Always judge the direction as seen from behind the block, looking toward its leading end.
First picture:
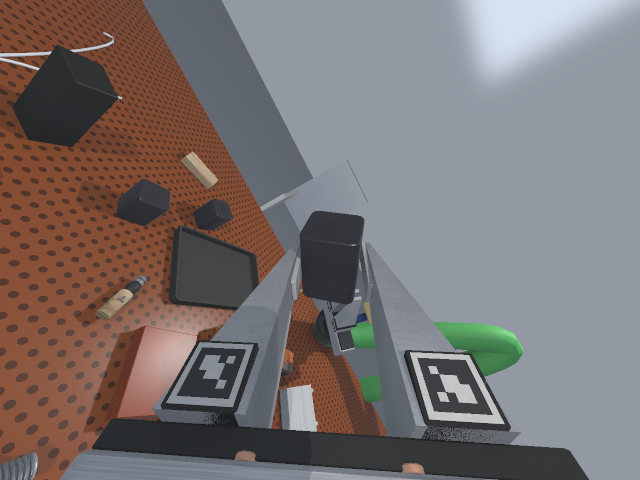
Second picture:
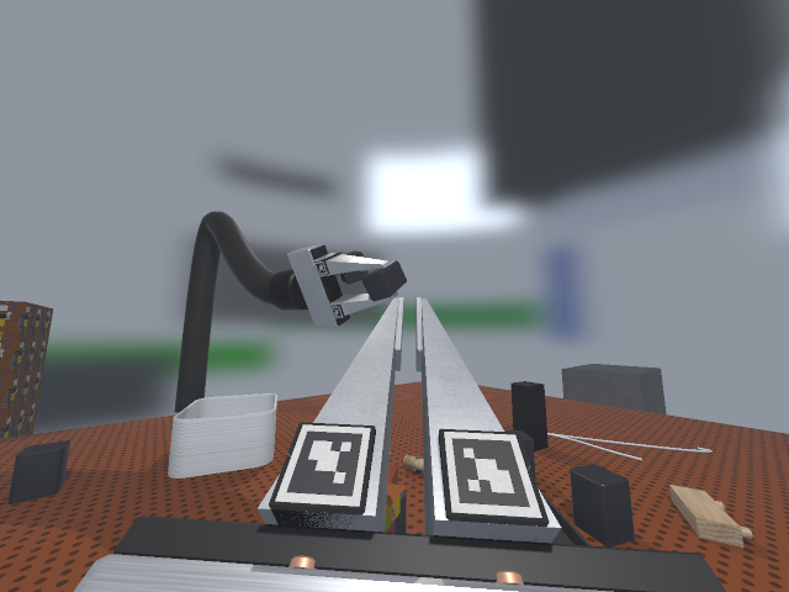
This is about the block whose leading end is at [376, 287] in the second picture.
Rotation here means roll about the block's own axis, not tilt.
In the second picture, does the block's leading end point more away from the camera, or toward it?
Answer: Toward
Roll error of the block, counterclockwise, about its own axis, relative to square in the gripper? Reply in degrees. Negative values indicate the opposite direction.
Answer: -10.4
